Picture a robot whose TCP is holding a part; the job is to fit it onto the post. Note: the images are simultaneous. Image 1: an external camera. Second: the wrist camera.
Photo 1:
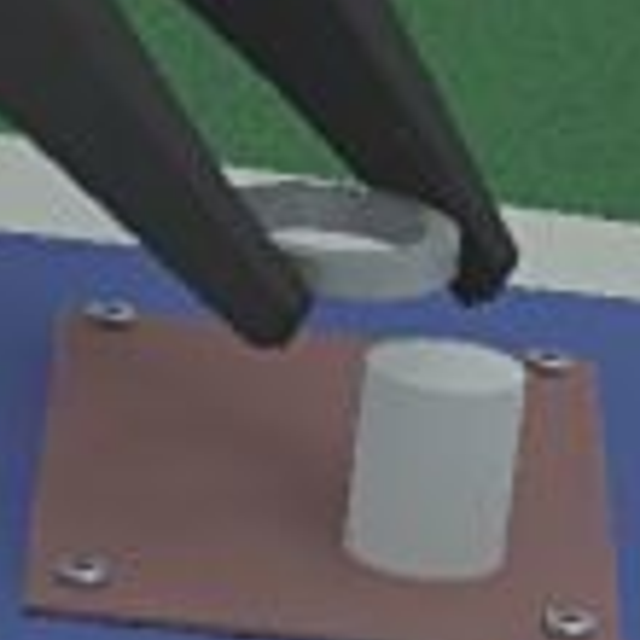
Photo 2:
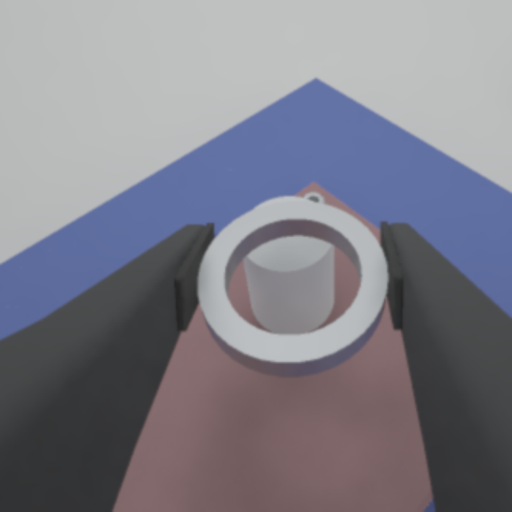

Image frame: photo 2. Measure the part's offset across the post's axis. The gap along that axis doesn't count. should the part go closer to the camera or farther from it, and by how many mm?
farther from the camera, 15.2 mm
